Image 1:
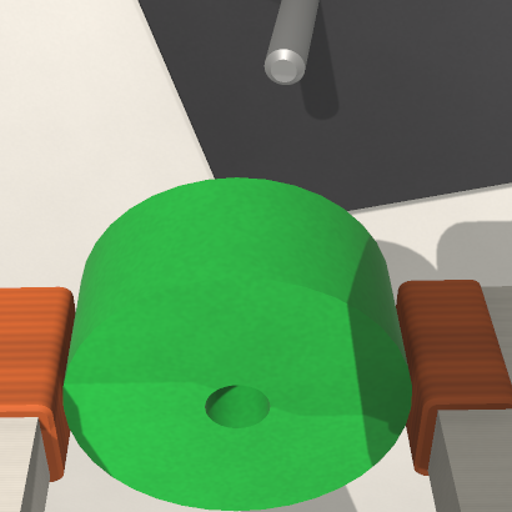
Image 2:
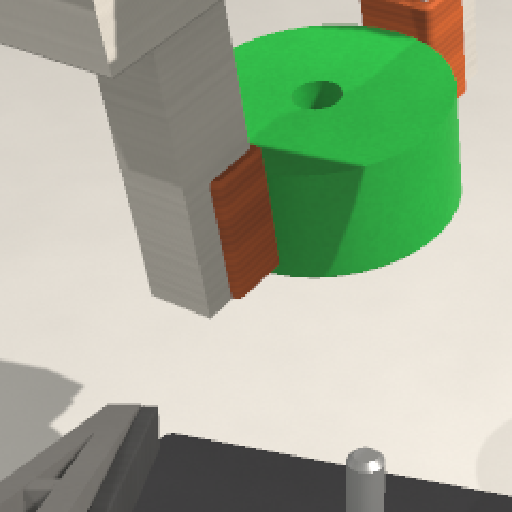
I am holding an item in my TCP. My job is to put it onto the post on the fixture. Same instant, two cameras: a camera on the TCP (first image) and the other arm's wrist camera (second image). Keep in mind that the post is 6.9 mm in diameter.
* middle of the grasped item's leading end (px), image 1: (235, 299)
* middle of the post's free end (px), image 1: (283, 71)
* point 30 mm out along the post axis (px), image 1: (258, 175)
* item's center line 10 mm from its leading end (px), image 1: (236, 355)
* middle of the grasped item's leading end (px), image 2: (330, 196)
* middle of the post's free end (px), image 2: (365, 454)
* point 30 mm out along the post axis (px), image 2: (368, 308)
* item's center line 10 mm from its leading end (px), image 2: (323, 142)
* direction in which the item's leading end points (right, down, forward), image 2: [0.07, 0.70, 0.71]
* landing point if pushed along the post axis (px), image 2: (330, 436)
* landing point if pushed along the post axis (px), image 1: (279, 111)
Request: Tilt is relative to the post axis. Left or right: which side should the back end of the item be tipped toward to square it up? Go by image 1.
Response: Left
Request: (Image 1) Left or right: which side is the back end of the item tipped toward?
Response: Right
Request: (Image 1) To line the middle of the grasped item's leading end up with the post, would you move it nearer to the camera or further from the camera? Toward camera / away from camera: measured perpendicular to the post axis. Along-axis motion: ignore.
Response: nearer
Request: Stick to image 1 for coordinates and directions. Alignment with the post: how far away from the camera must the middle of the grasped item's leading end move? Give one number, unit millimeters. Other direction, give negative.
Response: -8
